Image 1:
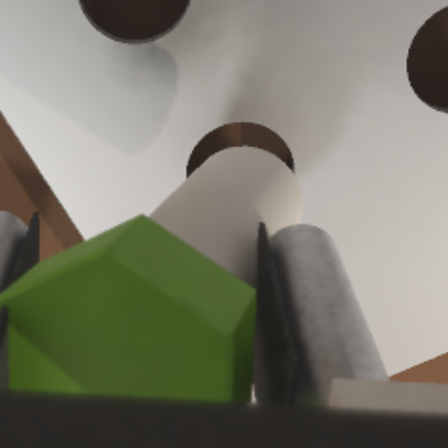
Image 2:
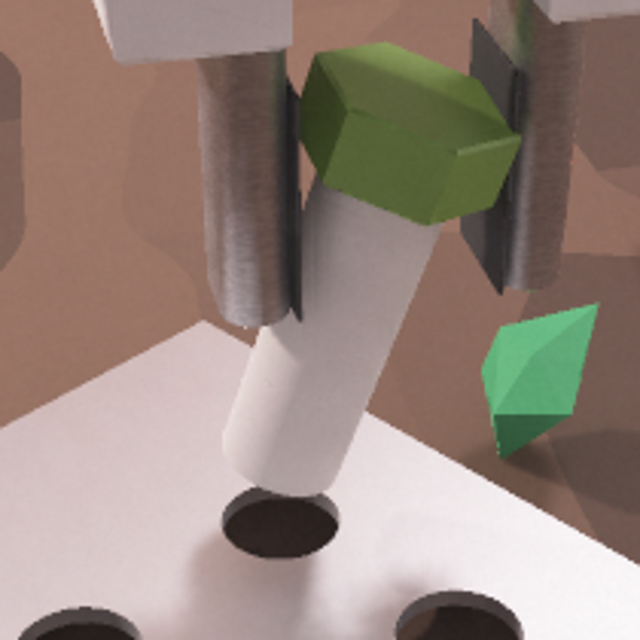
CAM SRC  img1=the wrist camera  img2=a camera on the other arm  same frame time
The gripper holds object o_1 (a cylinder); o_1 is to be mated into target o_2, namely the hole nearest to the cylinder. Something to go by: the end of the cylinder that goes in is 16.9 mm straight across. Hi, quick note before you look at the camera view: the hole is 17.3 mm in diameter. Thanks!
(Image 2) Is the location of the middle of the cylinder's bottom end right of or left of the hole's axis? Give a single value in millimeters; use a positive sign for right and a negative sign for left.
0
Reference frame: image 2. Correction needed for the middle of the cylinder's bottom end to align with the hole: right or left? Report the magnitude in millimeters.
0 mm
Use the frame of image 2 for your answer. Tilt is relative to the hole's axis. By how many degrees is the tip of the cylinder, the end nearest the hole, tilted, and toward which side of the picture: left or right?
18.1° to the left
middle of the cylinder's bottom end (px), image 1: (245, 201)
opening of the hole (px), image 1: (240, 173)
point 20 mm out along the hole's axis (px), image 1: (250, 225)
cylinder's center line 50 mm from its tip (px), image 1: (132, 349)
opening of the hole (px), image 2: (280, 520)
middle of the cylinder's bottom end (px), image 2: (280, 456)
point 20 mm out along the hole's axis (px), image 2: (277, 407)
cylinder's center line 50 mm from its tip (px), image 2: (401, 141)
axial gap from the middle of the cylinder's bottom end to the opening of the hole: 12 mm
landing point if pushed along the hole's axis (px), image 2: (281, 519)
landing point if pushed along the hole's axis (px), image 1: (239, 173)
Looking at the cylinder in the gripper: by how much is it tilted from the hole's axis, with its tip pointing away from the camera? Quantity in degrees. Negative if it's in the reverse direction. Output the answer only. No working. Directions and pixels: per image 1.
+8.8
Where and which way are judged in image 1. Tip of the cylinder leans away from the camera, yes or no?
Yes
